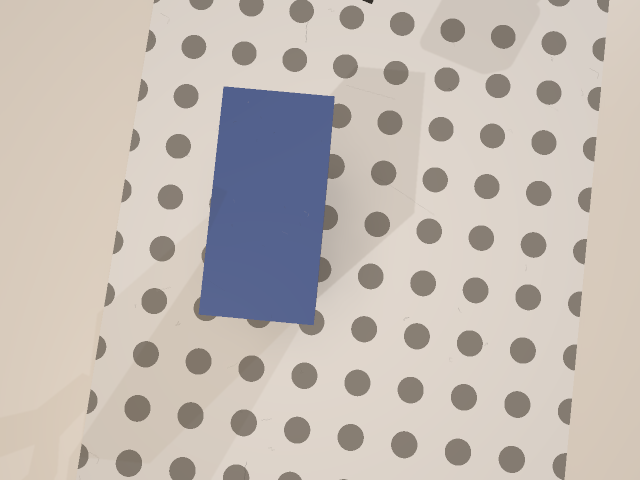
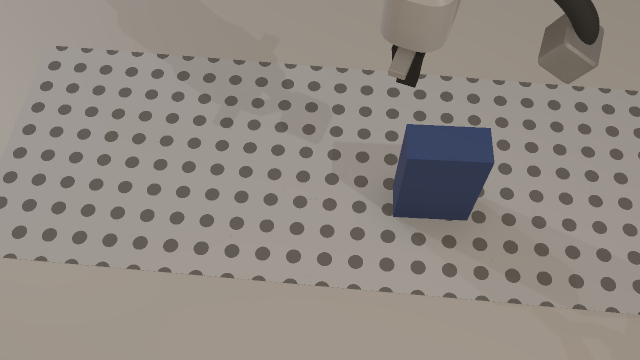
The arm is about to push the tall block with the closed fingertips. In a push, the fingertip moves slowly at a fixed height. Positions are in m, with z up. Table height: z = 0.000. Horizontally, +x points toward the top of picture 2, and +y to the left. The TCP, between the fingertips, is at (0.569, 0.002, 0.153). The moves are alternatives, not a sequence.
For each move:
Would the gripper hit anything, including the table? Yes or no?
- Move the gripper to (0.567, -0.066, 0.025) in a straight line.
Yes
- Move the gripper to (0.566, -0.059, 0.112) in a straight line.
No
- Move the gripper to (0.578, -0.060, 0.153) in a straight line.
No
